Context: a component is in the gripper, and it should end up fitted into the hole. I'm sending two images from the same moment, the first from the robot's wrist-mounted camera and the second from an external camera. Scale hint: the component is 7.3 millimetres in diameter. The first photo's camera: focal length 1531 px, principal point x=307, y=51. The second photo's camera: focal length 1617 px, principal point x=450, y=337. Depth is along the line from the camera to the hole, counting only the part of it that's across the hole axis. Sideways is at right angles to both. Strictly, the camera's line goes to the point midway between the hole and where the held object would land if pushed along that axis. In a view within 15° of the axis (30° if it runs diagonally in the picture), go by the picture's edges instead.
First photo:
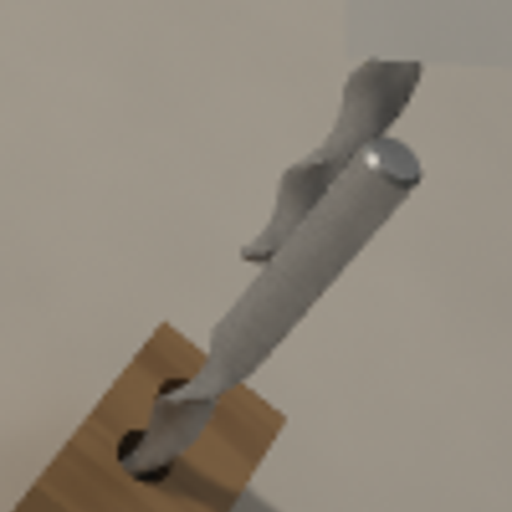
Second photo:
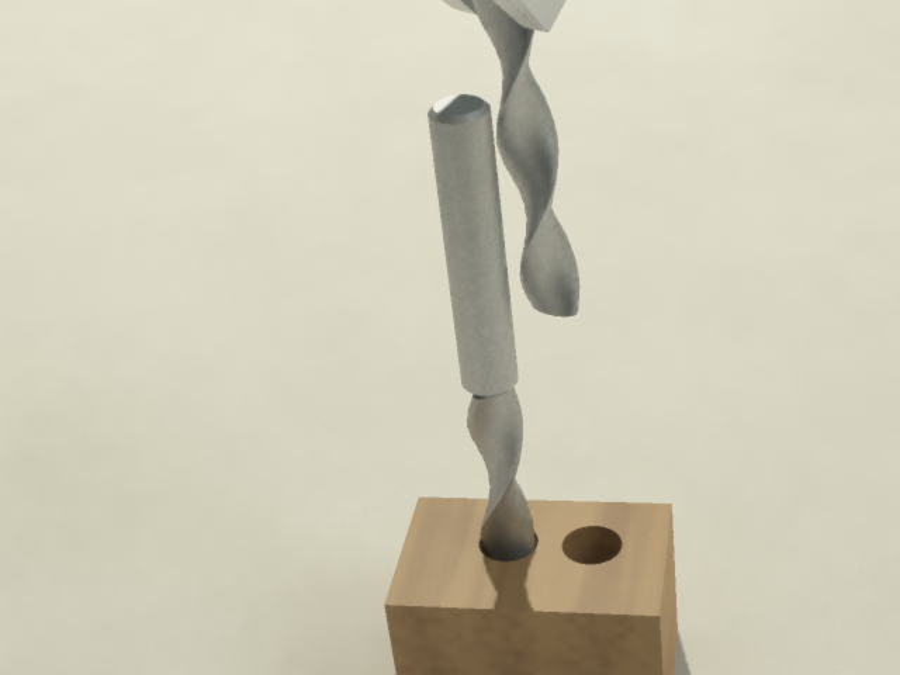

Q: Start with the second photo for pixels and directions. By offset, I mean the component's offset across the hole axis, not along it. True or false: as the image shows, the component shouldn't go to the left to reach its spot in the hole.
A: True
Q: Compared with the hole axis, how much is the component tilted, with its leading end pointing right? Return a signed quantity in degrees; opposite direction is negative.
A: 3.9
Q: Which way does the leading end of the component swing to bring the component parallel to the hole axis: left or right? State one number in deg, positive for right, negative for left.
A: -3.9
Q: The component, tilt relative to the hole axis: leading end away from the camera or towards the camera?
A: towards
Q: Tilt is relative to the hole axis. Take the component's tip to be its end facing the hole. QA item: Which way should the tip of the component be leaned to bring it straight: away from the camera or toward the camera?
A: The tip should be leaned 3.4° away from the camera.
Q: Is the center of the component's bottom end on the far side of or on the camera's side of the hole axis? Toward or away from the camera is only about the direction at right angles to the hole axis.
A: far side
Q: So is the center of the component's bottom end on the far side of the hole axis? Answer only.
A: yes
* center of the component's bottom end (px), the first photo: x=264, y=251
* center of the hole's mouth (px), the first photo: x=183, y=403
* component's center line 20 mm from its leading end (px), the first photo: x=333, y=154
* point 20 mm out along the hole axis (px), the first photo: x=250, y=323
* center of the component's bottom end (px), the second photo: x=554, y=308
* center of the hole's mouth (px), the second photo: x=591, y=544
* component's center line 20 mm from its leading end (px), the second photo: x=530, y=162
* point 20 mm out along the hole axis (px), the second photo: x=582, y=423
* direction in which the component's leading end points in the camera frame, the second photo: [0.17, 0.87, 0.47]
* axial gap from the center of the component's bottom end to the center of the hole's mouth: 34.4 mm
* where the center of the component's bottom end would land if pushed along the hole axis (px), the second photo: x=573, y=522
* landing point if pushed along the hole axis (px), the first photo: x=147, y=396
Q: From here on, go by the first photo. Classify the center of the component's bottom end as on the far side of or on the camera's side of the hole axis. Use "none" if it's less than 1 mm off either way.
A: camera's side
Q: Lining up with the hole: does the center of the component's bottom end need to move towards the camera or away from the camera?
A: away
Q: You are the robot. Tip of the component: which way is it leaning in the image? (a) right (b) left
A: a
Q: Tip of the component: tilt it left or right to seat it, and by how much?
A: Left by 2.5°
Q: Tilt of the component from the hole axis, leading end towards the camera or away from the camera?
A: away
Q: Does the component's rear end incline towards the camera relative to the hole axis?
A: yes
